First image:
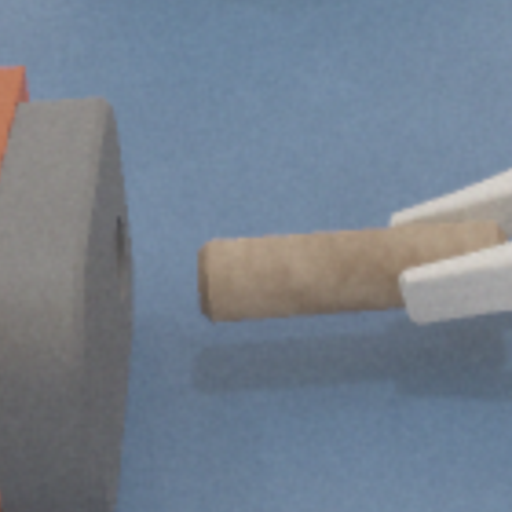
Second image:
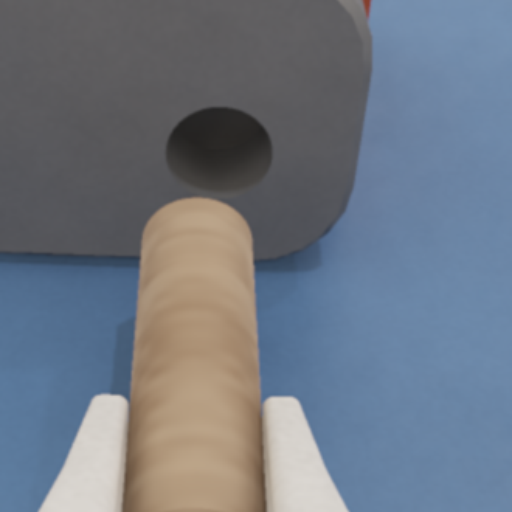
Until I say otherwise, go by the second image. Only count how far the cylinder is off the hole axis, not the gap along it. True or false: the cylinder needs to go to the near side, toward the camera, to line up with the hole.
True
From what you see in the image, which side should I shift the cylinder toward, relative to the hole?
The right
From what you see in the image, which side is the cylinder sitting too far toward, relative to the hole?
The left
